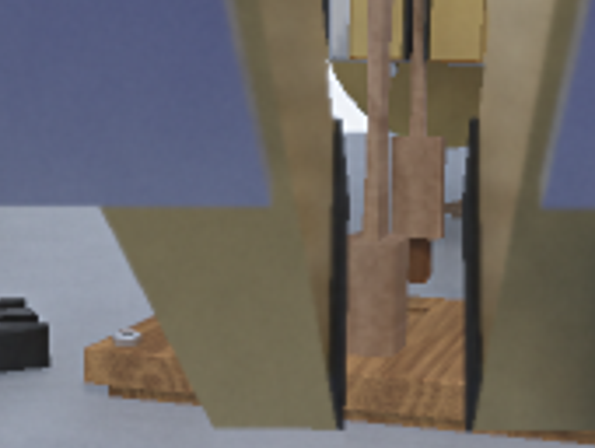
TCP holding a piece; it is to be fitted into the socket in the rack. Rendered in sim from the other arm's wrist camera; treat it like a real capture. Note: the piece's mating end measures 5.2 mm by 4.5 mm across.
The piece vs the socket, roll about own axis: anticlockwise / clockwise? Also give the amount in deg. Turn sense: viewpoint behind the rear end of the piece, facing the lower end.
Hard to tell from this view: probably between 15° clockwise and 46° anticlockwise. I'd look again from closer, or from another side.
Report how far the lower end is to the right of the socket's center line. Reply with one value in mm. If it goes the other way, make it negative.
-0.4
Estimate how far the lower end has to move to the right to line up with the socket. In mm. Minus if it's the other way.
0.4
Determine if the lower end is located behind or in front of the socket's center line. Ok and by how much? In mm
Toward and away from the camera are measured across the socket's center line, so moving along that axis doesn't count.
Hard to tell from this view: somewhere between 14.0 mm in front and 1.0 mm behind. I'd look again from closer, or from another side.
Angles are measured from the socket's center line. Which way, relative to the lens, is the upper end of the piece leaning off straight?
Away from the lens
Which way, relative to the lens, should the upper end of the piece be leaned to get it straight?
Toward the lens
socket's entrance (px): [417, 310]
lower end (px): [416, 283]
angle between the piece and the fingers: 83°
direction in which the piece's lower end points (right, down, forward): [-0.01, 0.99, 0.10]
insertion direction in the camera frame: [-0.03, 0.97, 0.23]
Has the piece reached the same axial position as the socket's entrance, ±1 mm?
no
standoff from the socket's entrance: 5.8 mm
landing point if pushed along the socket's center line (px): [415, 312]
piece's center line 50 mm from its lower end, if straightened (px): [425, 18]
